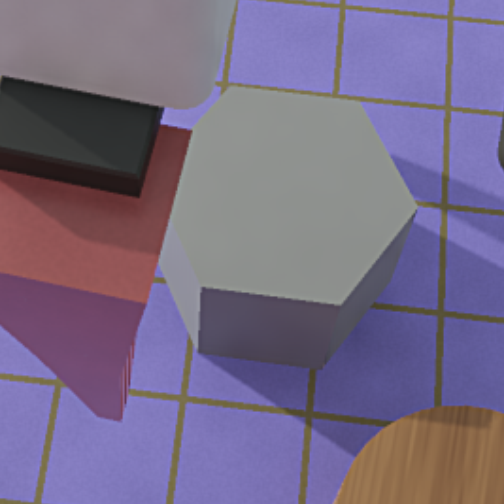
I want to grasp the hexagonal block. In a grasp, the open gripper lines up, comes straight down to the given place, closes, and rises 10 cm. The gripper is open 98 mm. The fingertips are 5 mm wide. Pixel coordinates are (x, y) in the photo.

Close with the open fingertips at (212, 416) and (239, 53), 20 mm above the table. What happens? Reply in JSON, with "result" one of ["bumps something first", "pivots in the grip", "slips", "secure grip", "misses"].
{"result": "secure grip"}
